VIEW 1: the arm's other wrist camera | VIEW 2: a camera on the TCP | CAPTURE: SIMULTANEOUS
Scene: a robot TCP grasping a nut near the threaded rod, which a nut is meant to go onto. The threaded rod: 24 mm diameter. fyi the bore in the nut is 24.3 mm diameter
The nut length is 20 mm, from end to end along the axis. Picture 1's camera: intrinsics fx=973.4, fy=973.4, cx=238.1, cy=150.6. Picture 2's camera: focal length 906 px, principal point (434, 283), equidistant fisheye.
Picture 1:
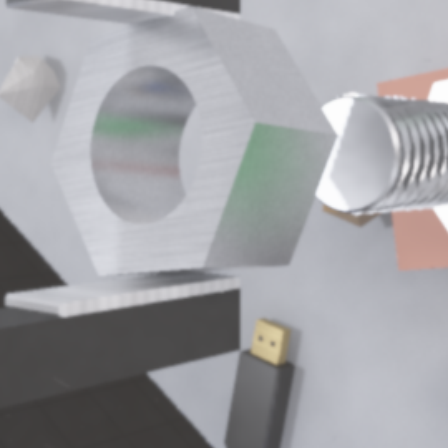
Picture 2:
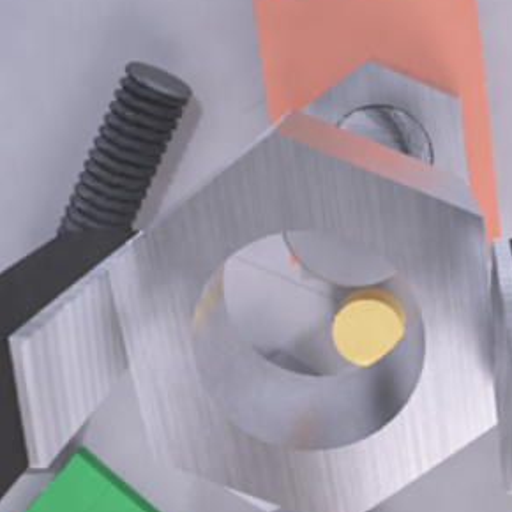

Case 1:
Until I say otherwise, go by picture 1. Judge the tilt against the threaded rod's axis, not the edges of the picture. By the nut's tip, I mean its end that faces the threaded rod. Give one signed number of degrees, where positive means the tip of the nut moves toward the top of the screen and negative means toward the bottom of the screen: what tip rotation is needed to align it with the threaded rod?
4

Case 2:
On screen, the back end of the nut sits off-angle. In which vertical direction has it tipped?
Up
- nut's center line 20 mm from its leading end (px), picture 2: (307, 344)
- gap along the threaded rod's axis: 35 mm
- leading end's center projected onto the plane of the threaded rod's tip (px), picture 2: (350, 220)
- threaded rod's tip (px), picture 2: (349, 219)
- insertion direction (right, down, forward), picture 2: [0.02, -0.30, 0.95]
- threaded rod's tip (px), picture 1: (346, 154)
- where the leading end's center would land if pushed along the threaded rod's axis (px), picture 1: (347, 154)
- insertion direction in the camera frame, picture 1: [0.65, 0.00, 0.76]

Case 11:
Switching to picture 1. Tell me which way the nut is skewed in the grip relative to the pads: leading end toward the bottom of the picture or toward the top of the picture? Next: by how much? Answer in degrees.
down, 4 degrees
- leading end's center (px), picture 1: (231, 154)
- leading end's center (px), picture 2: (319, 286)
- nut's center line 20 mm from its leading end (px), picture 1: (145, 144)
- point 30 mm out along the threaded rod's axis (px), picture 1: (248, 154)

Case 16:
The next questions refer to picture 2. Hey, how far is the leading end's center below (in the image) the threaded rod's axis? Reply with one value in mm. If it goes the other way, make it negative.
0
